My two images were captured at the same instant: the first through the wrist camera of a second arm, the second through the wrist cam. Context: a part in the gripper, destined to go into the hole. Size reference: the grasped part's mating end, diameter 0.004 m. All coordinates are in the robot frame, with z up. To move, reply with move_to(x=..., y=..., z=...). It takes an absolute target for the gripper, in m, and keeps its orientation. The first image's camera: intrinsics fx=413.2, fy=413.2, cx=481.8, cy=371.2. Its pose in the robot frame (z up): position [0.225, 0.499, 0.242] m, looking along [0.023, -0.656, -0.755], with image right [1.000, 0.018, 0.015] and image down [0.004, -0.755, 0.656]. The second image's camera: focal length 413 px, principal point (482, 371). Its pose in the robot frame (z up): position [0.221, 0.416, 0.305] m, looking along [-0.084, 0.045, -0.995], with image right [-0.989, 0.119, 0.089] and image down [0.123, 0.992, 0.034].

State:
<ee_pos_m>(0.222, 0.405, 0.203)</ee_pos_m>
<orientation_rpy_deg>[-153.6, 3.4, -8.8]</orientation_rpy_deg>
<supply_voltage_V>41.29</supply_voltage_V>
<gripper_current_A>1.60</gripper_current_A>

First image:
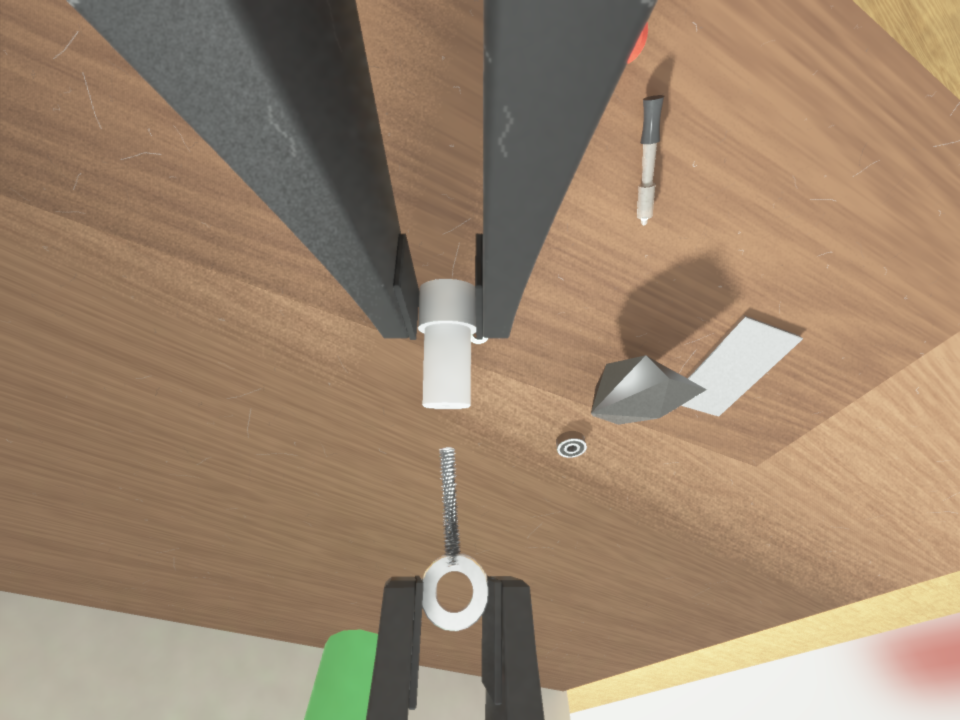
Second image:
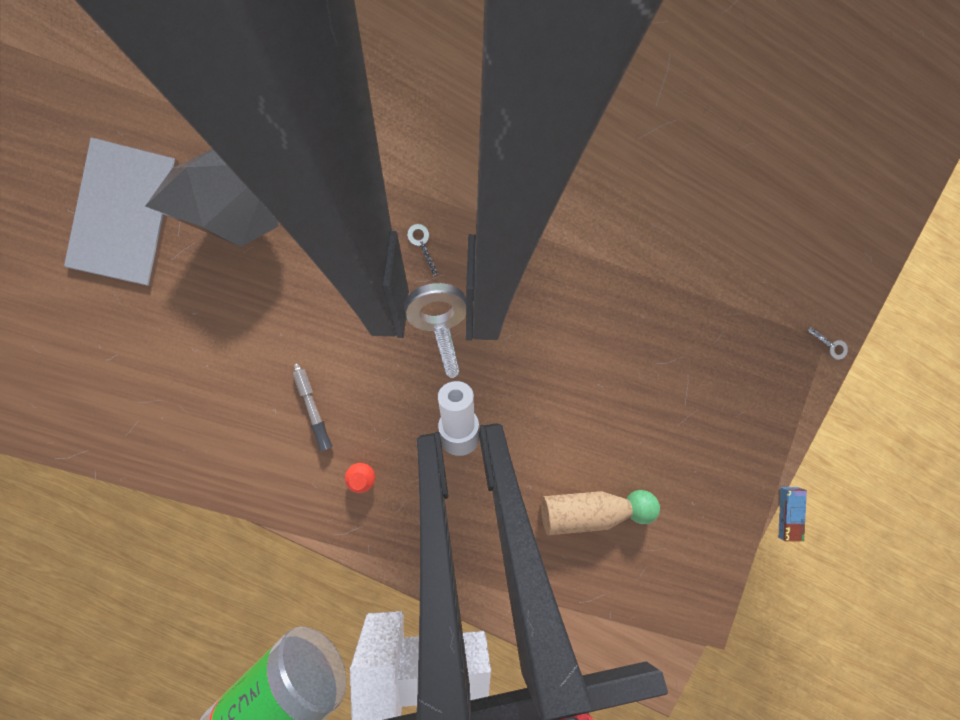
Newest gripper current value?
1.60 A
